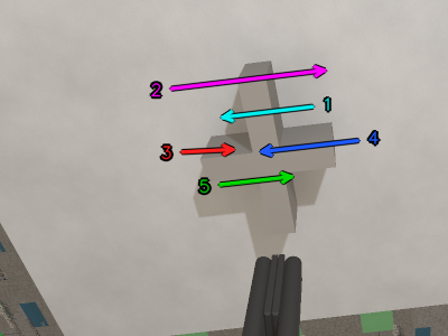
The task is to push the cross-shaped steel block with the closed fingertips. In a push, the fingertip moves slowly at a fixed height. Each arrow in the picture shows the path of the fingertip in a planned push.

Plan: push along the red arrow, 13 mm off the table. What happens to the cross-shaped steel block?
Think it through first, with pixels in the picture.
The push goes from [182, 152] to [232, 149].
In the picture, it goes mostly right.
The center of mass is at [271, 151].
The push's line passes through the center of mass.
Pushing right, through the center of mass, slides it with almost no turn.
Answer: It slides along with almost no turn.
